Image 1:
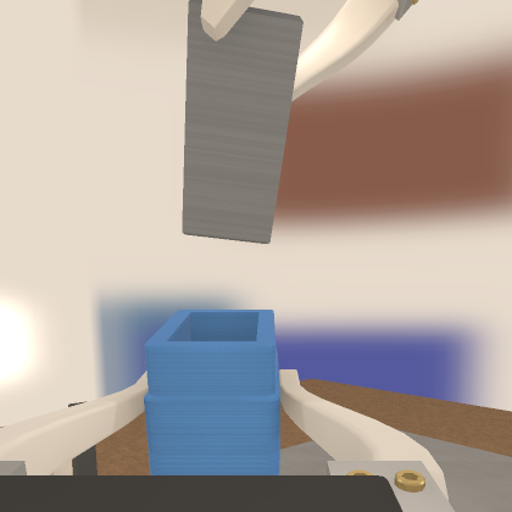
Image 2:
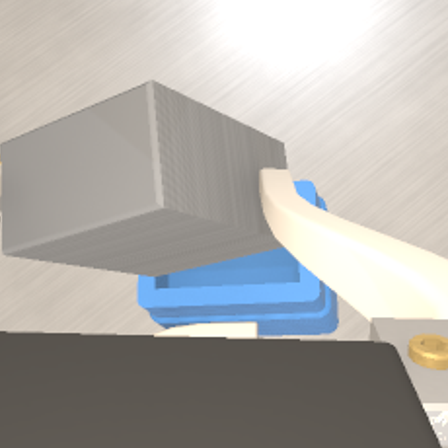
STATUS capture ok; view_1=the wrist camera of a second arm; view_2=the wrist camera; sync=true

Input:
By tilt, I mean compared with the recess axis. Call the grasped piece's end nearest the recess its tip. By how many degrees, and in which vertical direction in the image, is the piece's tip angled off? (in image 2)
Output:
7° up
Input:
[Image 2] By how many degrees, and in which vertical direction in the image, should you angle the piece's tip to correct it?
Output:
7° down
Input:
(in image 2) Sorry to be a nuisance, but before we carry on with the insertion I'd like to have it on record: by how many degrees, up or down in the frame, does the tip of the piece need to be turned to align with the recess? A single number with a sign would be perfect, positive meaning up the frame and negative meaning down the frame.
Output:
-7°
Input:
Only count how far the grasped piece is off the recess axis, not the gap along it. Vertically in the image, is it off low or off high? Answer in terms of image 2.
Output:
Low
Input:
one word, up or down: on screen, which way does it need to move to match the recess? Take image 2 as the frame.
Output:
up
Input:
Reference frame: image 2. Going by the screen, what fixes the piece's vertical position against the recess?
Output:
Bring it higher
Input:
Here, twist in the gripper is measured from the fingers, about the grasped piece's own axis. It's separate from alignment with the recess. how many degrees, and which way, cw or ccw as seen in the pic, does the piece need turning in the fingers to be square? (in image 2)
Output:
8° cw
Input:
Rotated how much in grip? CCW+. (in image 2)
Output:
+8°
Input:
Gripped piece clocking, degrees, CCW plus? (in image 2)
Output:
+8°
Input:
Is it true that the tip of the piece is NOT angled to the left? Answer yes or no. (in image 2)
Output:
yes
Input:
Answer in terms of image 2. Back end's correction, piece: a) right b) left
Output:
a
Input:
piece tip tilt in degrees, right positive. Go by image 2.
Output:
20
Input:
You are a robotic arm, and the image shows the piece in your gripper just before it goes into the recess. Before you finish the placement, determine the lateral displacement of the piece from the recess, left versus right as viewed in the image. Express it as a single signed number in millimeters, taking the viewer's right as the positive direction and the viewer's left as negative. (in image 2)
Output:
+6.3 mm
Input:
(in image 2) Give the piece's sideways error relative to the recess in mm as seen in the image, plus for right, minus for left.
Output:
+6.3 mm
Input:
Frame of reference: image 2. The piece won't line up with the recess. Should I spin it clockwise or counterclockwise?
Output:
Spin it 4° clockwise.
